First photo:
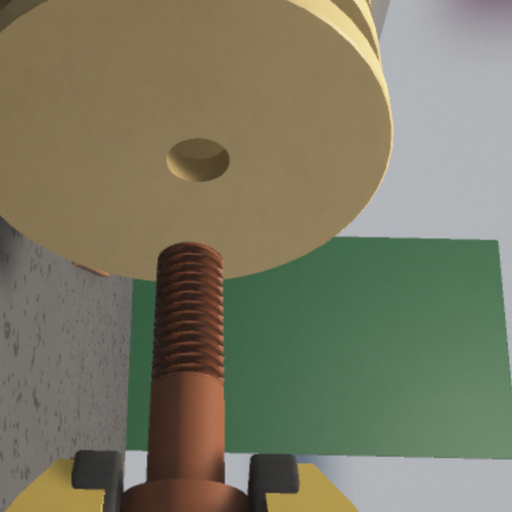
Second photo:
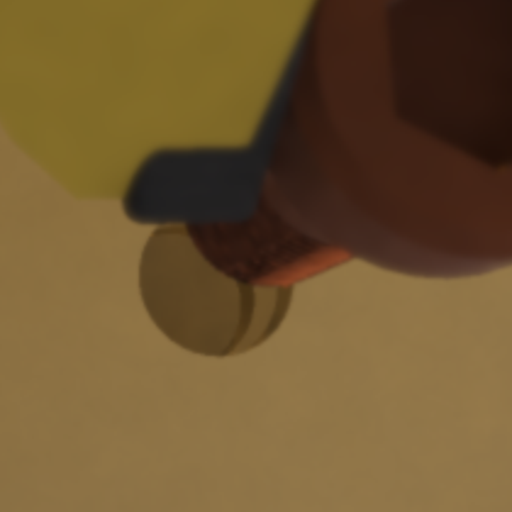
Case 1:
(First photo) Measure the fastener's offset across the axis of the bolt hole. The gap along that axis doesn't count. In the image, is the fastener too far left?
Yes

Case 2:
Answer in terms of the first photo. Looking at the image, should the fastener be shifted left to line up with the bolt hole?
No

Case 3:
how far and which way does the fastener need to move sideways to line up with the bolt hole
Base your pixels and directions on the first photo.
1 mm right

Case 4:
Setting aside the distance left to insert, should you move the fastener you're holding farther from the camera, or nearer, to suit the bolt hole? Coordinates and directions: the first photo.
Farther

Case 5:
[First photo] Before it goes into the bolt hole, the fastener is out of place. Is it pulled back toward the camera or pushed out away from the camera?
Pulled back

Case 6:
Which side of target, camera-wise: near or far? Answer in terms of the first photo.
Near.
